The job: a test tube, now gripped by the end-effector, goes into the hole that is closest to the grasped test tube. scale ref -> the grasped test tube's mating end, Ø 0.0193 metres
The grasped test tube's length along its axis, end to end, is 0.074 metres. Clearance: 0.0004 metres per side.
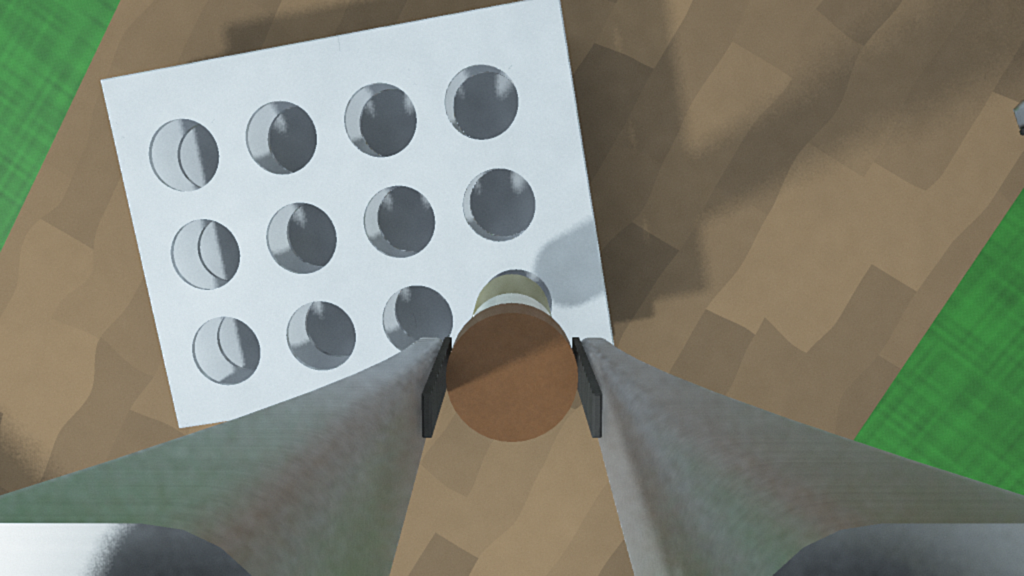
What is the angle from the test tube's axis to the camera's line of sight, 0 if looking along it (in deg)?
9 deg

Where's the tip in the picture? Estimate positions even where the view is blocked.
(511, 310)

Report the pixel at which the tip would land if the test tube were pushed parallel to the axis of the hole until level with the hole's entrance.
(515, 301)

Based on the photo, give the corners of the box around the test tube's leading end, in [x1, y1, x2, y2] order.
[478, 277, 545, 343]

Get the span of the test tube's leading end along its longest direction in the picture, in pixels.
66 px

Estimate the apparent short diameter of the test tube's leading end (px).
65 px

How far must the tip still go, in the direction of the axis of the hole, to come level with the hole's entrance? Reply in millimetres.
Can't tell exactly when looking along the axis: about 7 to 32 mm. A look from the side would help.

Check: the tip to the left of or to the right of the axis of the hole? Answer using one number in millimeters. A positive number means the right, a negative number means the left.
-0.2

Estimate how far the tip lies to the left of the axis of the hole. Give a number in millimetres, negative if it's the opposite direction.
0.2

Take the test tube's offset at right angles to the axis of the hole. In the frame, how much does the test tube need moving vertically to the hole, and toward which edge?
1.1 mm, toward the bottom edge

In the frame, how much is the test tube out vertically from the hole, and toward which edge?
1.1 mm, toward the top edge

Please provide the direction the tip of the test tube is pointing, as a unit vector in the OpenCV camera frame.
[0.00, -0.13, 0.99]

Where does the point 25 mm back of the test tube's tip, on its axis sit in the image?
(511, 327)

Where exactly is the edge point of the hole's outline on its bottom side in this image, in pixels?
(516, 340)

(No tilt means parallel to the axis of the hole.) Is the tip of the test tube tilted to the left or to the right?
The tip is tilted to the left.

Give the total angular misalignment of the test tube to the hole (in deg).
3 deg
